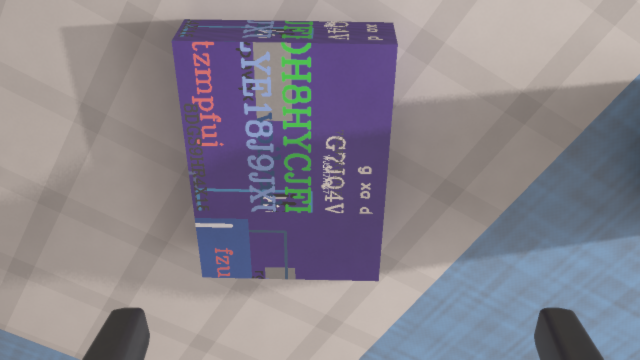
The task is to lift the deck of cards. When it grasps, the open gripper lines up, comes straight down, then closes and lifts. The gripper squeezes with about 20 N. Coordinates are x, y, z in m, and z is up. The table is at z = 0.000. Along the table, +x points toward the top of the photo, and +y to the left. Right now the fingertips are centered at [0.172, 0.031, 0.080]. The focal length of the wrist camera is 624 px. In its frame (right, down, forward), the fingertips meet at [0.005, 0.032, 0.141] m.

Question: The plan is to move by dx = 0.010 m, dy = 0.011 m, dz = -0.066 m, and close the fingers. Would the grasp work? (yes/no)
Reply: yes

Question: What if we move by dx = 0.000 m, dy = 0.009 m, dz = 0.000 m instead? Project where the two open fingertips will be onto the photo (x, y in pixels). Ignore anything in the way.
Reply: [106, 322] and [494, 323]
